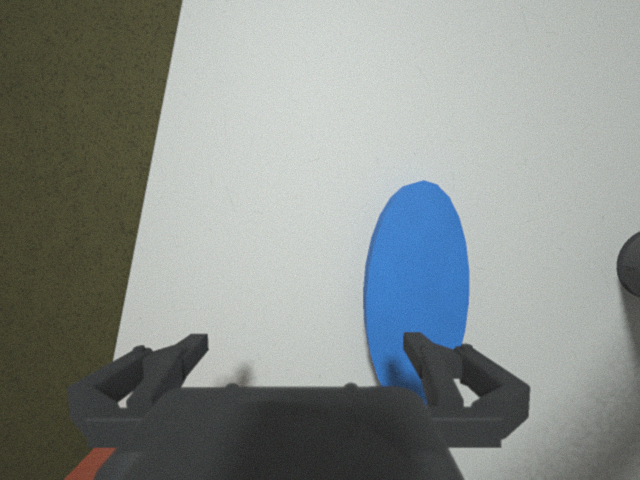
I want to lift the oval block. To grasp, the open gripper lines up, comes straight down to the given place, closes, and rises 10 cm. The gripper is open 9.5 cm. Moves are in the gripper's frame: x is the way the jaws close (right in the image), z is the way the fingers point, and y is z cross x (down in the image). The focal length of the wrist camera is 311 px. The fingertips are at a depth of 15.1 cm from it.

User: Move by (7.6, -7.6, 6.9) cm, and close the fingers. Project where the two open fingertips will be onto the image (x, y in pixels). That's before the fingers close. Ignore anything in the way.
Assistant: (351, 191) and (491, 189)

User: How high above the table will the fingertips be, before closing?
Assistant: 1.3 cm

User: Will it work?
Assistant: No
